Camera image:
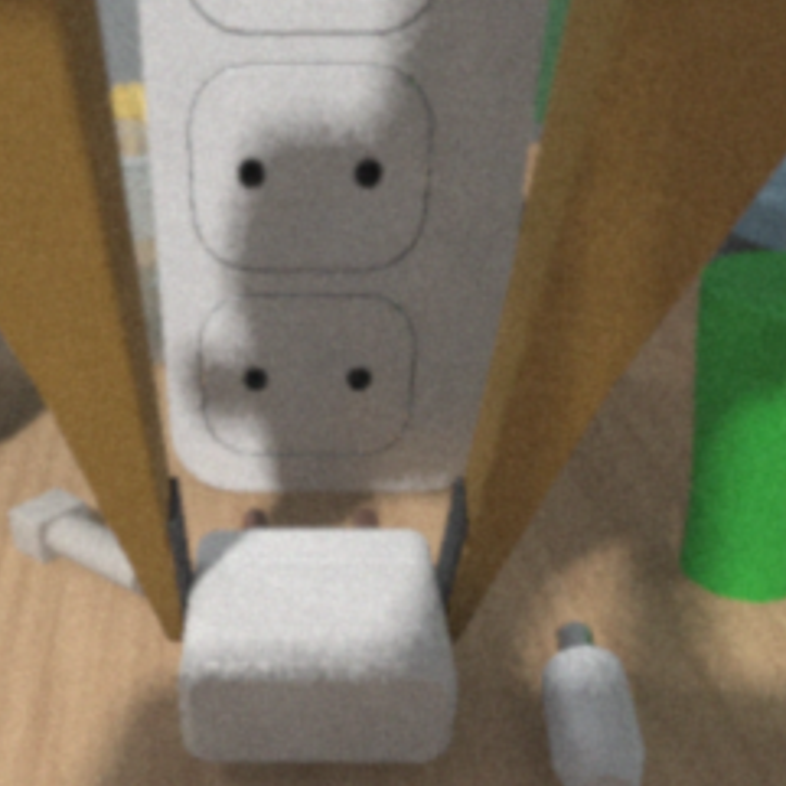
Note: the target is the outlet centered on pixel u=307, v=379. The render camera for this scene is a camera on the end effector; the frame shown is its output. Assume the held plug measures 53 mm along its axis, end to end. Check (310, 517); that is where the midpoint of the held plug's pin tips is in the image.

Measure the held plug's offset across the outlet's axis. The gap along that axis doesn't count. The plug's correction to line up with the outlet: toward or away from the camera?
Toward
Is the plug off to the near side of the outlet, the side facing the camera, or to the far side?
far
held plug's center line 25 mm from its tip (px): (313, 600)
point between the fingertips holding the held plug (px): (312, 625)
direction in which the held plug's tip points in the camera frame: [0.00, -0.61, 0.80]
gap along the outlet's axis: 25.7 mm
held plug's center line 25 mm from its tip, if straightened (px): (313, 600)
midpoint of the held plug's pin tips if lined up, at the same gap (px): (309, 442)
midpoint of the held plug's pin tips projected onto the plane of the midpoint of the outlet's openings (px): (308, 448)
